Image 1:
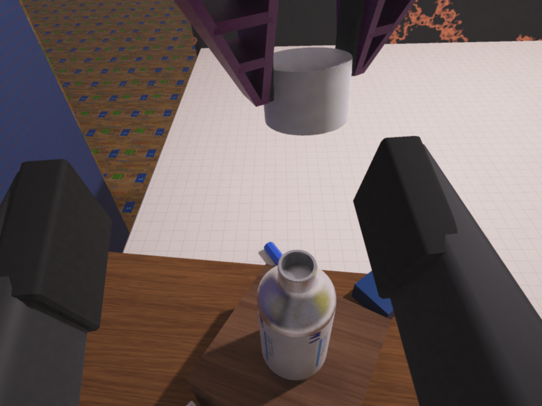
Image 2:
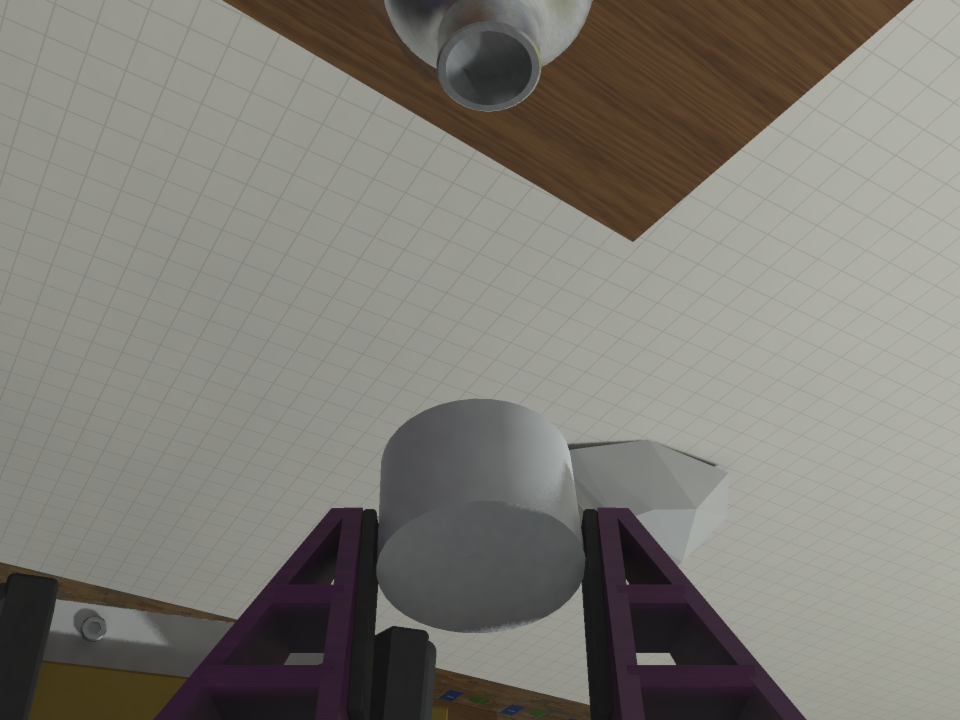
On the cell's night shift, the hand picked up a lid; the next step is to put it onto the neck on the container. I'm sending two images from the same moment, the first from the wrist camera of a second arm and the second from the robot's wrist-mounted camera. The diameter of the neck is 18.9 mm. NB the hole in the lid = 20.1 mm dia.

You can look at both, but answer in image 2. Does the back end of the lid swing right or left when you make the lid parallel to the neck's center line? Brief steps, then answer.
Leading end at (475,466)
10 mm back along its center line: (479,525)
If it were straight, that would be at (475,532)
The difference has a component of 3.4 px right
At about 8.0 px/mm, that's 3.4 / 8.0 = 0.4 mm
Its back end leans asin(0.4 / 10) = 2° that way, so its leading end points left
Answer: Left
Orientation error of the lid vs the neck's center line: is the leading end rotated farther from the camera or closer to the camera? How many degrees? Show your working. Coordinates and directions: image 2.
If it were straight, the lid would be seen about 56° from end-on
It's seen about 46° from end-on
Its back end leans 56 - 46 = 10° closer to the camera, so its leading end points farther from the camera
Answer: Farther, 10°
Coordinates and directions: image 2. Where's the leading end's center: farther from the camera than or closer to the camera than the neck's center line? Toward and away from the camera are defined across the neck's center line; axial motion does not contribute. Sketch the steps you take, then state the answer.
Image 2: leading end at (475,466), neck at (488,69)
Image 1: leading end at (306,118), neck at (297,264)
Let g be the gap along the axis, d the offset away from image 2's camera, and s the offset to the right in image 2
s ≈ -2.2 mm
In image 2 it looks 50.5 mm out along the axis: 0.56 g + 0.83 d + 0.01 s = 50.5
In image 1 it looks 43.7 mm out along the axis: 0.58 g - 0.67 d + 0.47 s = 43.7
Solving: g = 82.9 mm, d = 5.0 mm
Answer: Farther
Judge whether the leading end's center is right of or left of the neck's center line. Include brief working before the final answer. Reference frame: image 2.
Leading end at (475,466), neck at (488,69)
Gap along the axis ≈ 83.0 mm
Pushed straight on, it lands at (477,90)
Its miss has a component of 11.9 px left
Scale that way ≈ 5.51 px/mm
Offset = 11.9 / 5.51 = 2.2 mm
Answer: Left
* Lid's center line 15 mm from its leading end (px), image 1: (305,66)
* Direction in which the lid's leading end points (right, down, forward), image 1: [0.07, 0.81, 0.58]
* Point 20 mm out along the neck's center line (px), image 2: (489,138)
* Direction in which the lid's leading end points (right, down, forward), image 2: [-0.04, -0.65, 0.76]
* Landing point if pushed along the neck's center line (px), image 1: (298,274)
